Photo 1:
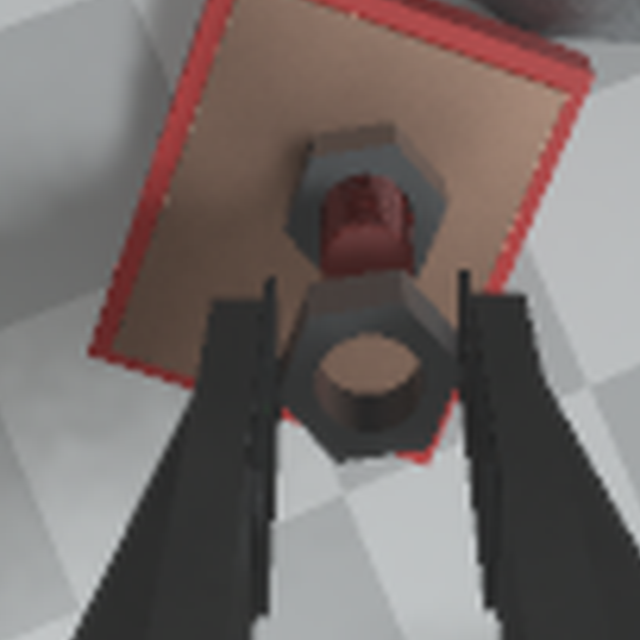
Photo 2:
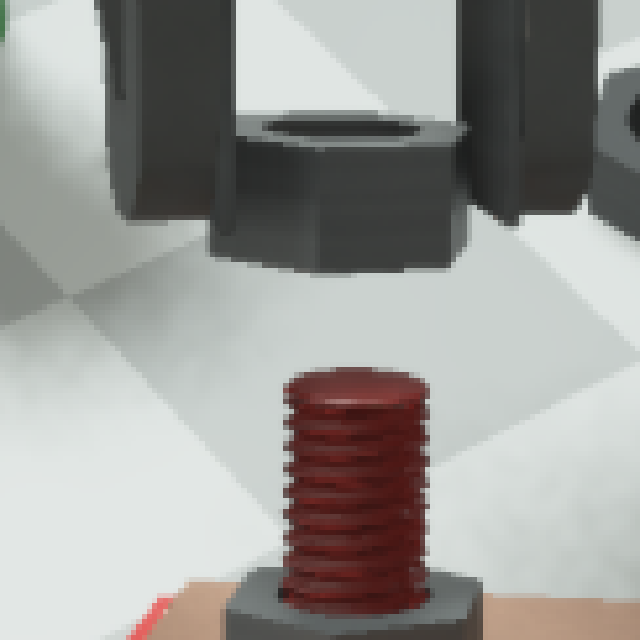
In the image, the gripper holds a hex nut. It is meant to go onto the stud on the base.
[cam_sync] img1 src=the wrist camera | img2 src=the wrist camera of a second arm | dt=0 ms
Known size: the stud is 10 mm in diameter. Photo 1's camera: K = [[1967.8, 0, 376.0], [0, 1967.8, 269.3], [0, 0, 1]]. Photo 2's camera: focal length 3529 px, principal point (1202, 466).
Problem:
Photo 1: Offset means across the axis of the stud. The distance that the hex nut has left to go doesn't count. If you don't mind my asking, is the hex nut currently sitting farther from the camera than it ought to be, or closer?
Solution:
farther
